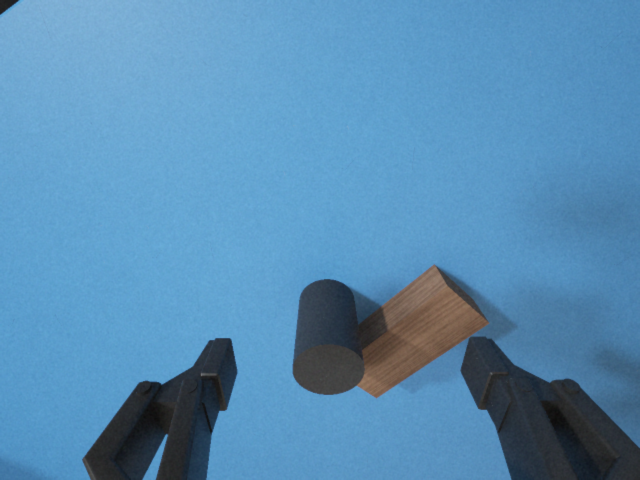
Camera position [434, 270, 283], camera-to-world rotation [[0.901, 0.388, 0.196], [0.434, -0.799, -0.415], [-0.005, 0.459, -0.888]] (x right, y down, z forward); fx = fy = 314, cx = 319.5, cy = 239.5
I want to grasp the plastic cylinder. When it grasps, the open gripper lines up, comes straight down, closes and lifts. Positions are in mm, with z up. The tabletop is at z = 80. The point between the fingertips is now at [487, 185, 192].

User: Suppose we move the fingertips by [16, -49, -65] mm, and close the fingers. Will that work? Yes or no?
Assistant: Yes

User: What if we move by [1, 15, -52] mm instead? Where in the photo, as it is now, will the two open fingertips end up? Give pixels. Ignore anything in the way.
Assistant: [269, 261] and [443, 259]

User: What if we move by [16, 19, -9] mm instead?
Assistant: [290, 321] and [514, 319]

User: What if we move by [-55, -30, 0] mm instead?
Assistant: [83, 360] and [307, 359]

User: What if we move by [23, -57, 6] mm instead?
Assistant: [239, 457] and [432, 456]

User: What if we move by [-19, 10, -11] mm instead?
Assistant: [204, 304] and [430, 302]

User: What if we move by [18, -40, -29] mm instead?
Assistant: [255, 371] and [424, 370]

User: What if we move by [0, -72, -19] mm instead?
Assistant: [201, 413] and [368, 412]

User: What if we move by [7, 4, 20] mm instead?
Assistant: [244, 401] and [511, 400]
